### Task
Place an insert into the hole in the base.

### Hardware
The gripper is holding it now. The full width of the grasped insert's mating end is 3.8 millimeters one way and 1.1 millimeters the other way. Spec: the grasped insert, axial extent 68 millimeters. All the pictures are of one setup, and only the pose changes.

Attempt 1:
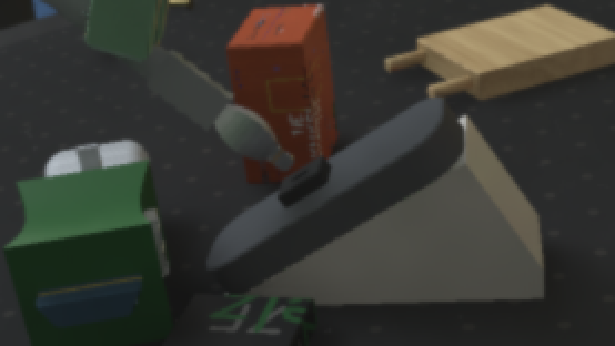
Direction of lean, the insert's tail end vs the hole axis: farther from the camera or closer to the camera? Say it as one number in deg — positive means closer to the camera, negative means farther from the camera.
-7
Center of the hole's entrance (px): (299, 175)
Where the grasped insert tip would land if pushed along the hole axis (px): (299, 177)
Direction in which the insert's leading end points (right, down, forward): [0.79, 0.58, 0.19]

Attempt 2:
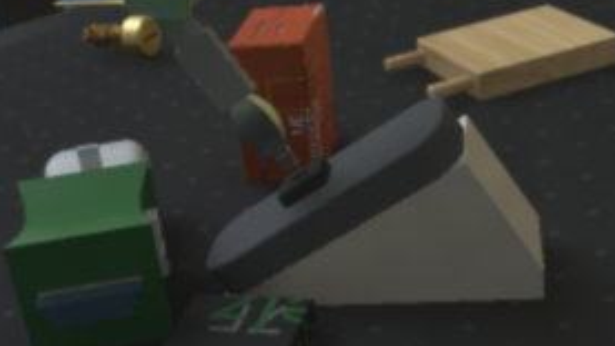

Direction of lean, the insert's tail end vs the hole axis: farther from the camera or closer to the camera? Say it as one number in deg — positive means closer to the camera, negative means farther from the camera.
0
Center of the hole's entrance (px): (299, 175)
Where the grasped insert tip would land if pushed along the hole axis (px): (299, 175)
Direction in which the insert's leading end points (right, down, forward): [0.61, 0.72, 0.33]

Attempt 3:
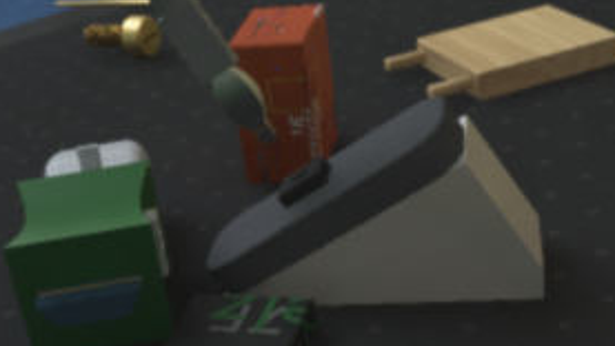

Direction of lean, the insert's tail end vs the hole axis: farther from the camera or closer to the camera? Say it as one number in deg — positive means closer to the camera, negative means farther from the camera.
1
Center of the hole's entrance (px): (299, 175)
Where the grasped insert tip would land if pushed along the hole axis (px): (296, 173)
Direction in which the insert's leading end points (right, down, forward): [0.57, 0.74, 0.36]
